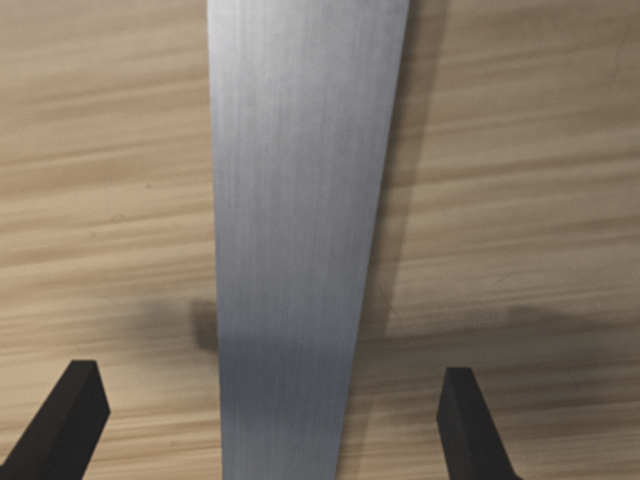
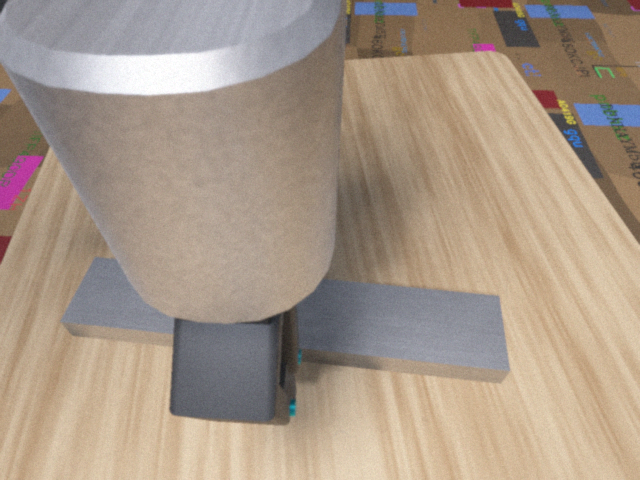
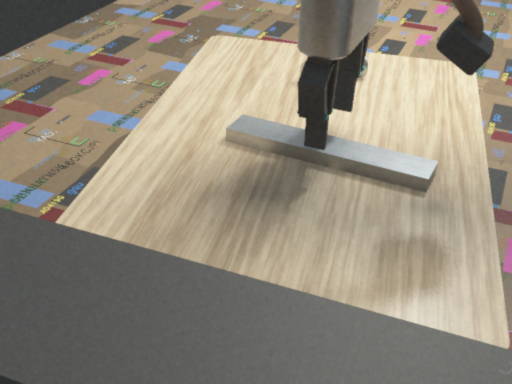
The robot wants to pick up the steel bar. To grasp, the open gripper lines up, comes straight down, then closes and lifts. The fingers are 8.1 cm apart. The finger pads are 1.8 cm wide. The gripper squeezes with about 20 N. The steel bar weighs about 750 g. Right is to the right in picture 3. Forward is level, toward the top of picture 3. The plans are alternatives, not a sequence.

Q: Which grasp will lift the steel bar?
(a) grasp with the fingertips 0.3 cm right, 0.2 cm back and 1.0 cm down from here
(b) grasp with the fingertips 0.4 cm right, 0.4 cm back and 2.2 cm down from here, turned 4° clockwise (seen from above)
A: (b)

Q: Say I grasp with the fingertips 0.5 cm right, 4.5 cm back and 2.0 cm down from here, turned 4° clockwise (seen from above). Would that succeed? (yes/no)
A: no

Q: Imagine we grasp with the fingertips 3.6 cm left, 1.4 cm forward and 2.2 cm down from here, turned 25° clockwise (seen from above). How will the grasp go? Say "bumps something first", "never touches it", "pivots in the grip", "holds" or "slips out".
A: pivots in the grip

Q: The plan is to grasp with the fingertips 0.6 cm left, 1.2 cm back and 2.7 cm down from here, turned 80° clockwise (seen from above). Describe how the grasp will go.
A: A finger hits the steel bar on the way in.

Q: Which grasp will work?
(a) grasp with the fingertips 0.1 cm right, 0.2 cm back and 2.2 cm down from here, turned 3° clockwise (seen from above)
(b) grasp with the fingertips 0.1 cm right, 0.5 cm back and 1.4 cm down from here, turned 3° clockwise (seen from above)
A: (a)

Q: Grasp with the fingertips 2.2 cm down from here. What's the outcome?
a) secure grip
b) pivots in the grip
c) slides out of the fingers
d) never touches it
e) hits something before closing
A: a

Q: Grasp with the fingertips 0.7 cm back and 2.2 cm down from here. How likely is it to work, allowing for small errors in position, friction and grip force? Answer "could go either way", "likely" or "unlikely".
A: likely
